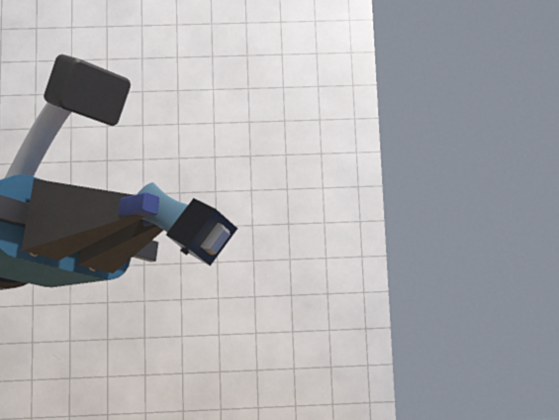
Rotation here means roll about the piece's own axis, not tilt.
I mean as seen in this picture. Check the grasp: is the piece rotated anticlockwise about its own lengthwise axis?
No
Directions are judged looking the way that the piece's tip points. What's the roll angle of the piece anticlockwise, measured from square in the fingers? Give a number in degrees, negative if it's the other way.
18
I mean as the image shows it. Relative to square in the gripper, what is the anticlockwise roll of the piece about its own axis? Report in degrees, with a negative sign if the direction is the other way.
-18
